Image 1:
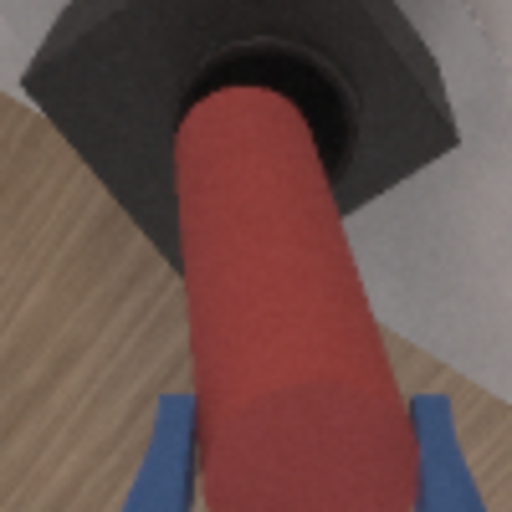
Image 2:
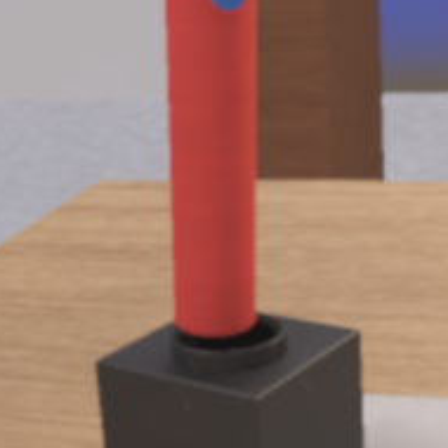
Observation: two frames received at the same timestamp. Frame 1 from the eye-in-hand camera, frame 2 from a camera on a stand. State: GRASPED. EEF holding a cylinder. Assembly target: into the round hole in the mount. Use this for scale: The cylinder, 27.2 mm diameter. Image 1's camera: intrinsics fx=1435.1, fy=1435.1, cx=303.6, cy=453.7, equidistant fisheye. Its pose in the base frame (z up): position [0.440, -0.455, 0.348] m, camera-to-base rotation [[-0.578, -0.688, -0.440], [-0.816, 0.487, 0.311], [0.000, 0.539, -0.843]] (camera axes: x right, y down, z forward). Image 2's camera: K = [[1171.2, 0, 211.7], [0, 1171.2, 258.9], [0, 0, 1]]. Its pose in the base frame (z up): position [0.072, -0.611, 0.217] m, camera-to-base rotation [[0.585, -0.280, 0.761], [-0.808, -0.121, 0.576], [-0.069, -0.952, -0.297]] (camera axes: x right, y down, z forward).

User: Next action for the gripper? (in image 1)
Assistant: Tilt the cylinder's back end 6.0 degrees to the left, pivoting on its leading end. Shift the cylinder 4.1 mm to the right and 3.1 mm toward the viewer. Then guide it straight in.

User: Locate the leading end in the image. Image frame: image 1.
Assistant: (243, 151)

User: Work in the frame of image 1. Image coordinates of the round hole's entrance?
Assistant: (266, 133)

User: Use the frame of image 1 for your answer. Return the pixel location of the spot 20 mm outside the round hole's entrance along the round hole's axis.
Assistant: (263, 169)

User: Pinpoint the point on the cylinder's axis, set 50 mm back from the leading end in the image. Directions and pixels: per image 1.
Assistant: (264, 250)

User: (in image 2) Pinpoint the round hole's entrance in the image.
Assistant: (227, 330)

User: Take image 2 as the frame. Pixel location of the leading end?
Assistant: (215, 318)

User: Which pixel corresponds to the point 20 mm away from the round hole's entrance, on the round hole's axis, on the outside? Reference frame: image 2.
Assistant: (223, 273)

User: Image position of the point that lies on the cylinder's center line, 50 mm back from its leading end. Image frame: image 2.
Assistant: (212, 176)

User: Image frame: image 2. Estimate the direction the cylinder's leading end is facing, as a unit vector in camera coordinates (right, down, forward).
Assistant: [0.01, 0.92, 0.39]

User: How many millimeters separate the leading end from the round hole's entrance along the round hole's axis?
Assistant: 3.4 mm

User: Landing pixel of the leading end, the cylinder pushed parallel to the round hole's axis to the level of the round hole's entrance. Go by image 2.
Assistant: (215, 327)

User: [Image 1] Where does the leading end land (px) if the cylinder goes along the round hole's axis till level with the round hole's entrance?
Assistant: (244, 145)

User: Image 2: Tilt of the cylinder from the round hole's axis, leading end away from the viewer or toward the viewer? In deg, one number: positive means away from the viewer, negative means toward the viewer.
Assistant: 5.5

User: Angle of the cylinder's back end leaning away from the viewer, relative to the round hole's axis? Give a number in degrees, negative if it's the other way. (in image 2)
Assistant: -5.5

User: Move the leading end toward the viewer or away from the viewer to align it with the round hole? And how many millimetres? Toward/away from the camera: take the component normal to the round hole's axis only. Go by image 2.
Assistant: Toward, 3.4 mm

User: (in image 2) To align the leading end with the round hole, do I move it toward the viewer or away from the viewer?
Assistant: Toward
